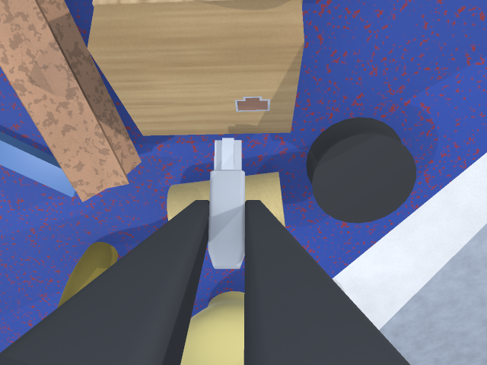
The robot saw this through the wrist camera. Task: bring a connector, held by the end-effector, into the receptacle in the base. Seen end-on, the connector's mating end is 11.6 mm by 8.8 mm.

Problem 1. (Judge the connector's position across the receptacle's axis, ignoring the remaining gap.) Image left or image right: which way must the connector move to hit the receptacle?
Image right

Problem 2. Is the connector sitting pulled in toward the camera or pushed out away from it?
Pushed out away from the camera, 18 mm.

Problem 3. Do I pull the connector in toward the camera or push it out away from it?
Pull it in toward the camera, 18 mm.

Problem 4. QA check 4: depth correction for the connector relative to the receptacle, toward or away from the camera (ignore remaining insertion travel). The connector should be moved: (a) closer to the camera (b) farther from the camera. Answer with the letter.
a
